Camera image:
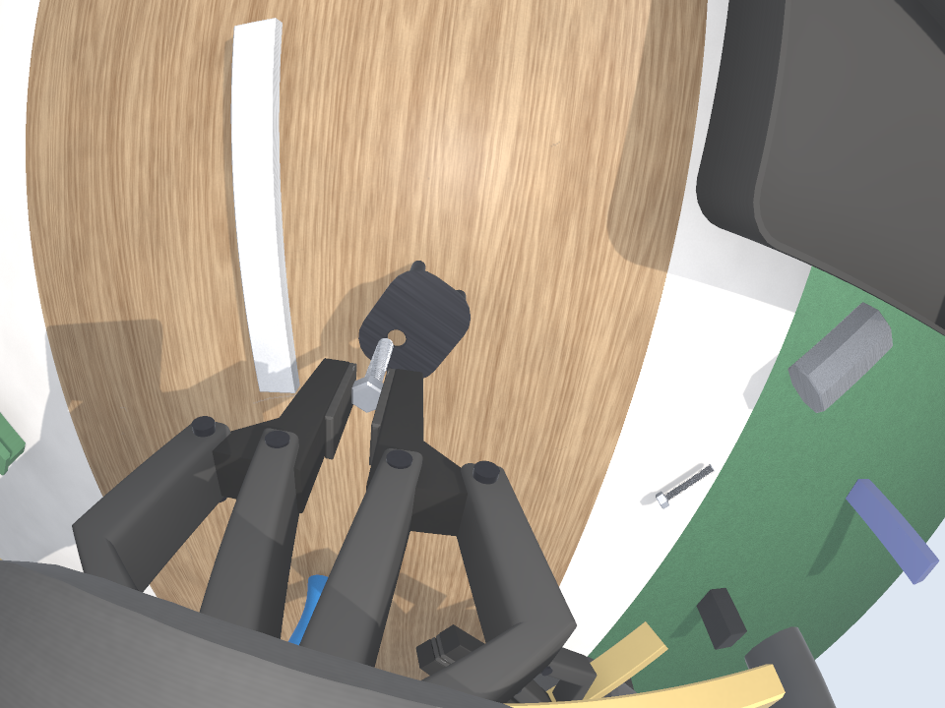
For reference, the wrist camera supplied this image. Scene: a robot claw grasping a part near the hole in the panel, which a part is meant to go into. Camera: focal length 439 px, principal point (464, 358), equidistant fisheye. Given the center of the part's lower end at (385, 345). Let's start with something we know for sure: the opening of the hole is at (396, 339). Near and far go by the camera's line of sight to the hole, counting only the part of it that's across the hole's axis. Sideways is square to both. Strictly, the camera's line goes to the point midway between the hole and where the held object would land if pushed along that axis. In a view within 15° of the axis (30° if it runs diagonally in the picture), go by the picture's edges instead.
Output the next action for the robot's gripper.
Shift the part 2.6 mm to the right. Then guide it straight in.
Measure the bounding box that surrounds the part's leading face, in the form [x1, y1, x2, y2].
[378, 337, 393, 352]
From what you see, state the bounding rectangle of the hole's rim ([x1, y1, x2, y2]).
[386, 330, 405, 347]
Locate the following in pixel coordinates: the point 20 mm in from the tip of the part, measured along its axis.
(375, 374)
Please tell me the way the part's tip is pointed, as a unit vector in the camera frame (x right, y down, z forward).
[-0.02, -0.43, 0.90]
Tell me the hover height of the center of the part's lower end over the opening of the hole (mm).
7.3
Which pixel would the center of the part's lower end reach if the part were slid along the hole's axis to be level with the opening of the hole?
(389, 336)
